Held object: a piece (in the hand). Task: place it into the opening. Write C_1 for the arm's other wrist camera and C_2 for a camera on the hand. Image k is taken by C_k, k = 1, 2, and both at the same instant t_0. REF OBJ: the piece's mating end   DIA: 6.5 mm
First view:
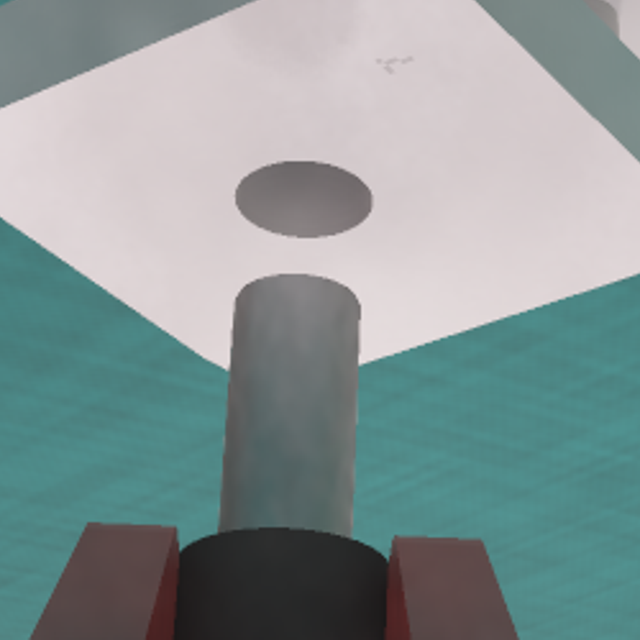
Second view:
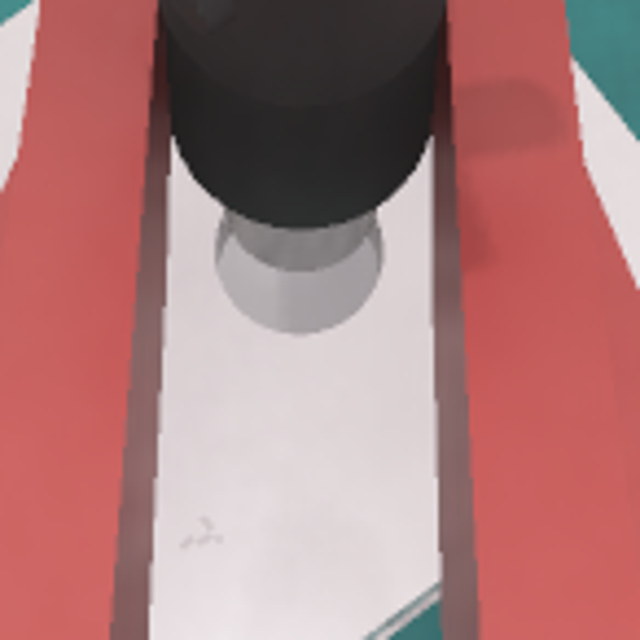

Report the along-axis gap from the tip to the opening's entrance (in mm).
5
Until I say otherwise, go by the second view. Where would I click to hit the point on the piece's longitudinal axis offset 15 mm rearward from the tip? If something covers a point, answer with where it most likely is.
(301, 92)
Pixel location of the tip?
(300, 198)
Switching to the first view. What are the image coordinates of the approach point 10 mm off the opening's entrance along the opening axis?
(294, 369)
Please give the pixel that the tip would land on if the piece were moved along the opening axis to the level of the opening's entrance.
(302, 213)
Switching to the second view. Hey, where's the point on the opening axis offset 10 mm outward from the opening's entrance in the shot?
(299, 209)
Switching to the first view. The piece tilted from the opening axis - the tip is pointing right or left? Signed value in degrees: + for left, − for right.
0
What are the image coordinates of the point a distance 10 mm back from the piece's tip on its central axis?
(287, 487)
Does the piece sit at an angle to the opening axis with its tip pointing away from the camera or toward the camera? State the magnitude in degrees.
5° toward
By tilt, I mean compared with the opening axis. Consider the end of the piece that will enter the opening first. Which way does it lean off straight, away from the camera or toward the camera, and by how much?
Toward the camera, 5°
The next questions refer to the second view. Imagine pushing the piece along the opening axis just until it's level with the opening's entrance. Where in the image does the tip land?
(300, 221)
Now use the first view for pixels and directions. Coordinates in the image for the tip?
(297, 300)
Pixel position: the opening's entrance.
(303, 200)
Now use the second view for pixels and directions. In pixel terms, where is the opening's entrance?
(299, 250)
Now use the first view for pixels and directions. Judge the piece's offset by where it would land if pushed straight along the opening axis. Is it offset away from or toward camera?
Away
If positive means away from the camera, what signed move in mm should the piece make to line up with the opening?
-1 mm
